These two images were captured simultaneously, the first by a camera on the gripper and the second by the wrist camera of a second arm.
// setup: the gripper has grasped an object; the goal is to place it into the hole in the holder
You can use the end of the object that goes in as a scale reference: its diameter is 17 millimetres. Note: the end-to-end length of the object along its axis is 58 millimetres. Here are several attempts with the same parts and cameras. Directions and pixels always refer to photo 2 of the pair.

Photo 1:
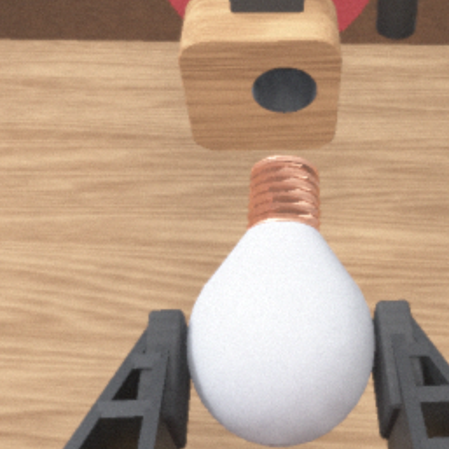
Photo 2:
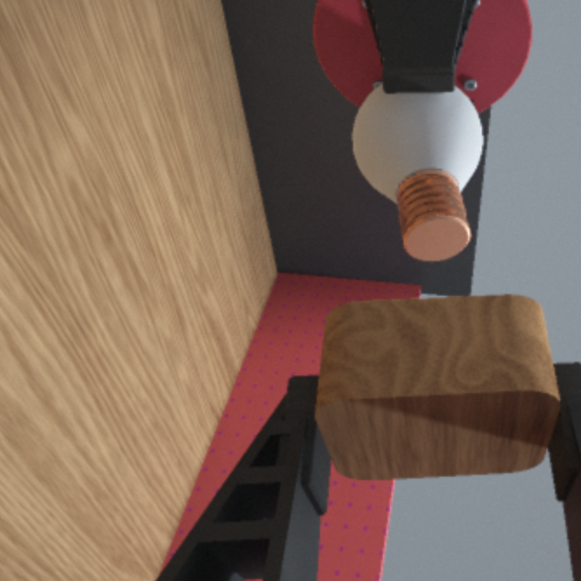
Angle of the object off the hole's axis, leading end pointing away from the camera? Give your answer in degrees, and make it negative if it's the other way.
-2

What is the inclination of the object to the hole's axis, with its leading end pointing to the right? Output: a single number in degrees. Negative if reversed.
6

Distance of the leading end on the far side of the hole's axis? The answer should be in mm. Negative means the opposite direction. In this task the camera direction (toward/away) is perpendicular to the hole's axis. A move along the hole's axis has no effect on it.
0
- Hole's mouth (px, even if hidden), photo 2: x=453, y=334
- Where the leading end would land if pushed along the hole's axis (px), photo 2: x=442, y=335

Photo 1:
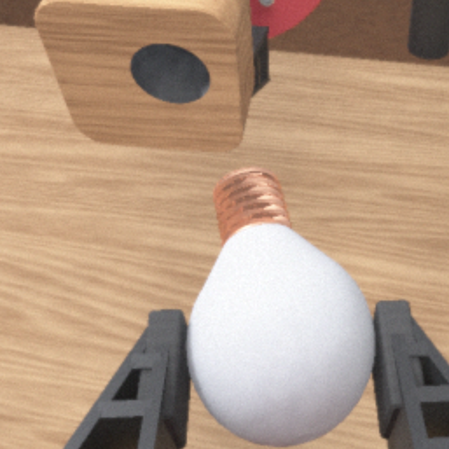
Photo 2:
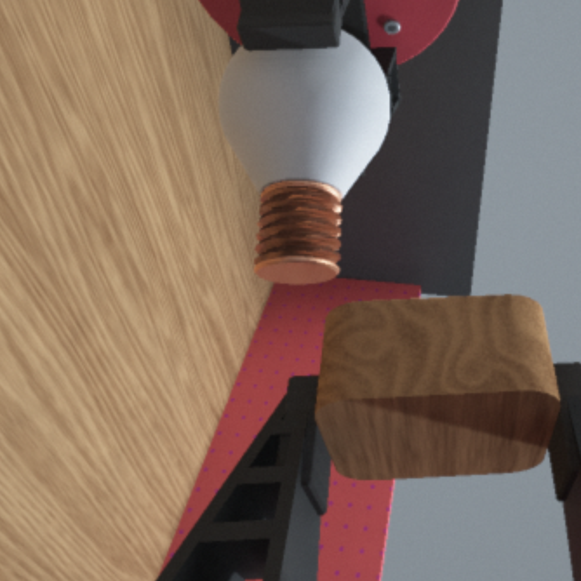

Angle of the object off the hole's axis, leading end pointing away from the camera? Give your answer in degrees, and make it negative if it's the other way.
19

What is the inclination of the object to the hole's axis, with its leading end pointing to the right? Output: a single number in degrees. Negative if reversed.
2

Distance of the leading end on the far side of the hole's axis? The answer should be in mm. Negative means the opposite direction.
-12
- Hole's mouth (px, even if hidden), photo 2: x=453, y=334
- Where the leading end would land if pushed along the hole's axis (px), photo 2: x=293, y=299

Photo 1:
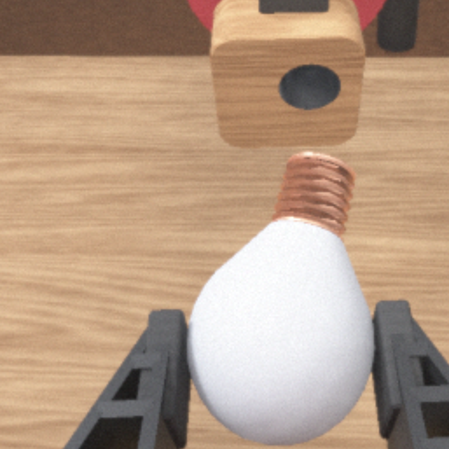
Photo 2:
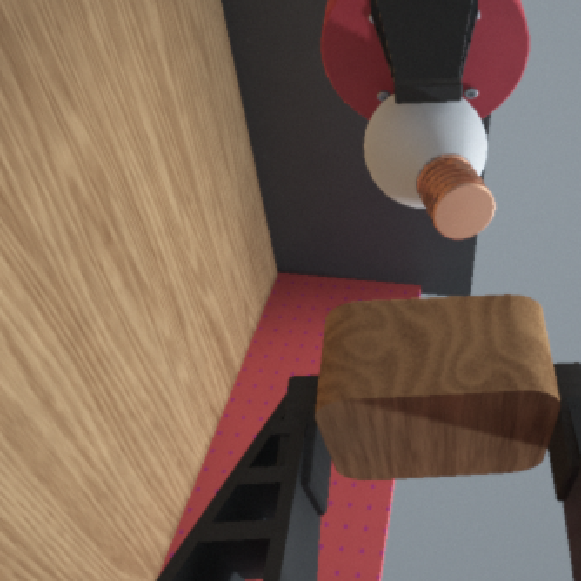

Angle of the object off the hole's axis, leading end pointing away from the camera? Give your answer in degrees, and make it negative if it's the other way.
-16

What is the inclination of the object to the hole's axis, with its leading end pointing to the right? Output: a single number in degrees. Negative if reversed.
15

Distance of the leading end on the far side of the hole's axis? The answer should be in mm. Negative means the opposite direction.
-1
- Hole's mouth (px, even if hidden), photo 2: x=453, y=334
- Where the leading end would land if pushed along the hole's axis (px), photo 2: x=476, y=331

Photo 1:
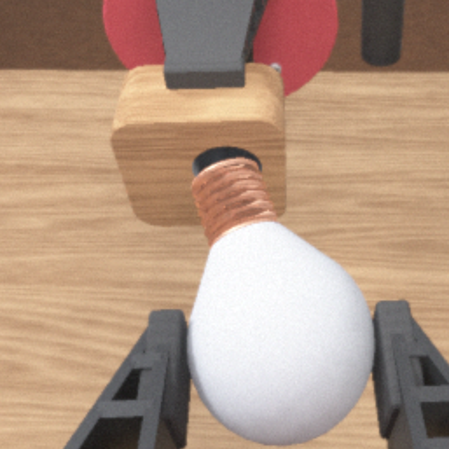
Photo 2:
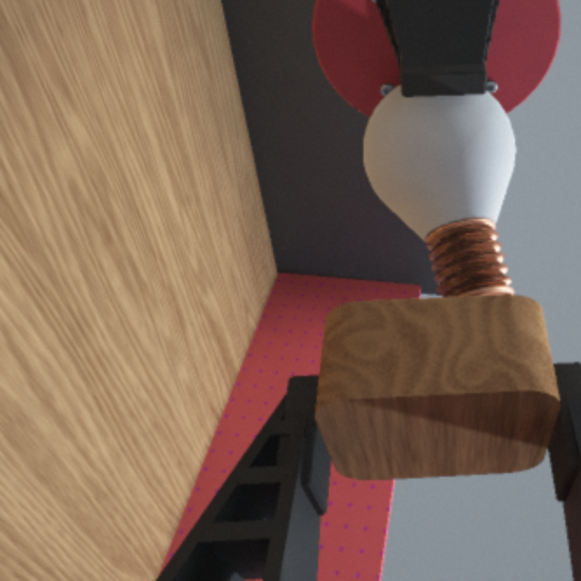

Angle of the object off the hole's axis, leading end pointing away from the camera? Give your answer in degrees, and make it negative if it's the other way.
19

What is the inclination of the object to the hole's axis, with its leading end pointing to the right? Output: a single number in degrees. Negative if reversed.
9
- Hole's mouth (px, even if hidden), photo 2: x=453, y=334
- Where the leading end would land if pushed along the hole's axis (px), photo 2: x=481, y=332

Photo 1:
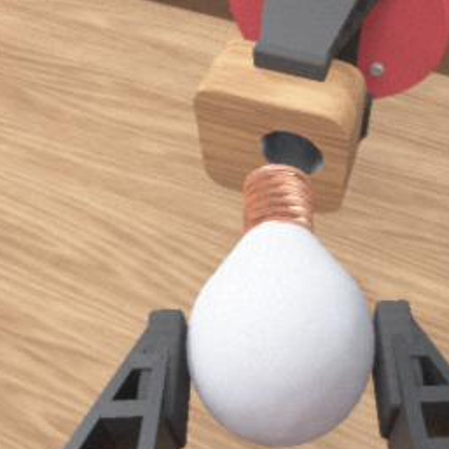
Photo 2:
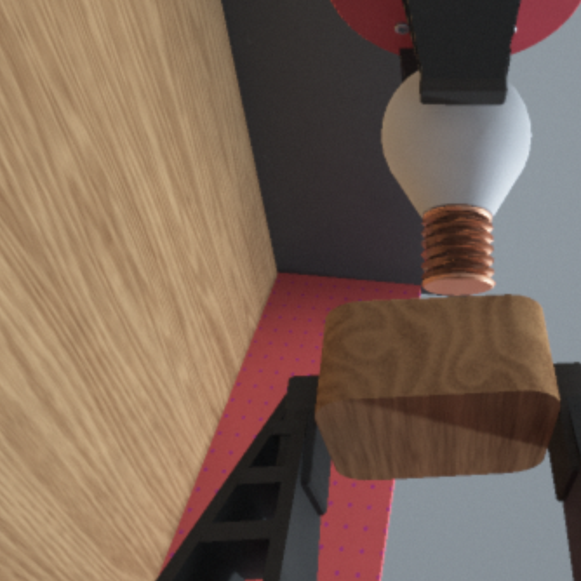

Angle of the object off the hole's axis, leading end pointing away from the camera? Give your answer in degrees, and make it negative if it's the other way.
20

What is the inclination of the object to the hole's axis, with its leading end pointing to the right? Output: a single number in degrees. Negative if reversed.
-3
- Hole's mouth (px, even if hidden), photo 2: x=453, y=334
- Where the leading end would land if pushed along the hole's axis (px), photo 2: x=461, y=333
